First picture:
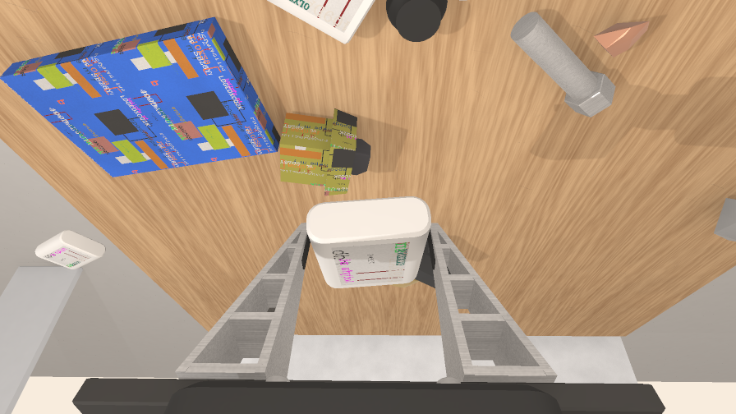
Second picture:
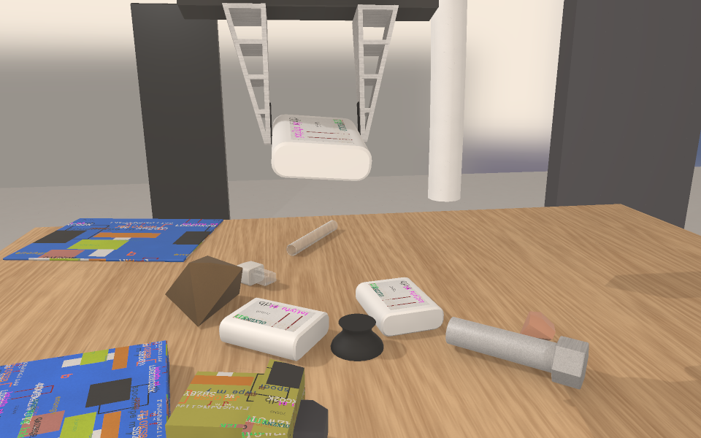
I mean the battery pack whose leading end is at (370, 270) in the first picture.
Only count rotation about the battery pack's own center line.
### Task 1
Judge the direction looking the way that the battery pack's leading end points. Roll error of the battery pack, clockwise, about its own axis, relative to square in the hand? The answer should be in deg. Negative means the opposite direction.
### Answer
-5
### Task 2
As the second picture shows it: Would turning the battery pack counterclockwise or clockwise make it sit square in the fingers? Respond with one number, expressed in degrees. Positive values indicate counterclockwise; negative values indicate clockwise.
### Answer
5
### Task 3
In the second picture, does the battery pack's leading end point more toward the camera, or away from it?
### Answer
Toward
